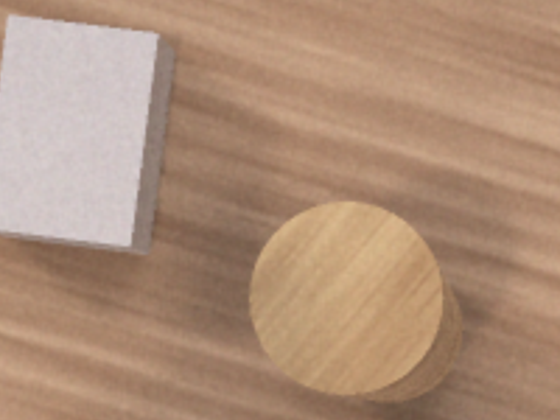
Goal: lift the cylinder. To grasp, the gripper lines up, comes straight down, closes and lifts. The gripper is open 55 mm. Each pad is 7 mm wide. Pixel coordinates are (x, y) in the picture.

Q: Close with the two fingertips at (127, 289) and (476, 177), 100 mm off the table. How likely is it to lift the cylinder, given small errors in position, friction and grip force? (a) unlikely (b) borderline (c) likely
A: b
